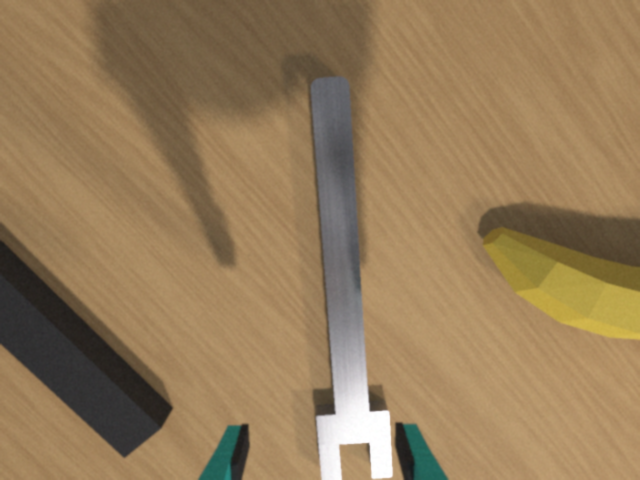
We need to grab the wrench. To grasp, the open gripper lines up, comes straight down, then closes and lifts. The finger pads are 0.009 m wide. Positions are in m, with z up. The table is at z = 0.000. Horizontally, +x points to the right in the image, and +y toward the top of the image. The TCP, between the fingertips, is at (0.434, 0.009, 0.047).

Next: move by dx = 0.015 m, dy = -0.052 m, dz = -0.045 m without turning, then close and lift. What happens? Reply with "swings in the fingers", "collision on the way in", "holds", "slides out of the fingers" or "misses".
holds

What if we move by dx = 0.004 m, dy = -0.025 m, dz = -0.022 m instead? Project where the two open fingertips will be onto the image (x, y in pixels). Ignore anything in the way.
(272, 453) and (392, 452)

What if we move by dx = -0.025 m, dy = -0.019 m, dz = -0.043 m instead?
(209, 406) and (316, 405)

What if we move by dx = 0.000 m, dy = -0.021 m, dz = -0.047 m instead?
(269, 406) and (373, 405)

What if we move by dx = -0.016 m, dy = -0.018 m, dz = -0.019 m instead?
(216, 444) and (340, 443)

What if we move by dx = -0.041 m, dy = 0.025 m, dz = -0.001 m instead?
(115, 359) and (264, 358)

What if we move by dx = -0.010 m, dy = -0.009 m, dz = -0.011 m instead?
(226, 437) and (358, 436)

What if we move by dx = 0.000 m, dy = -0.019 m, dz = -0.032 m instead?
(264, 423) and (378, 422)
